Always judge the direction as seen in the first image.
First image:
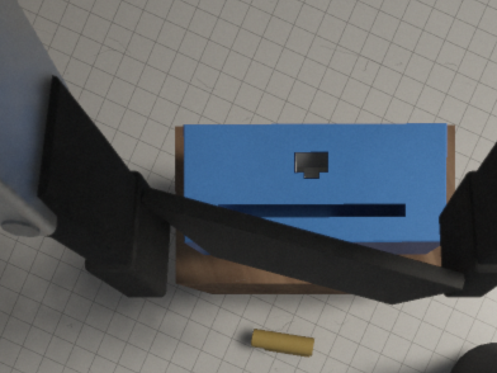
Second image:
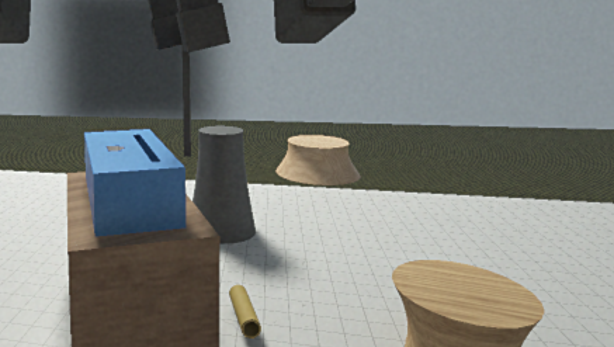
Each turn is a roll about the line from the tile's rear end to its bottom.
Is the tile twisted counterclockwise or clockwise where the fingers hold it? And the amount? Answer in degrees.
15.0° clockwise

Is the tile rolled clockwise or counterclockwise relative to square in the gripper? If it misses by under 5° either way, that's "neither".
clockwise
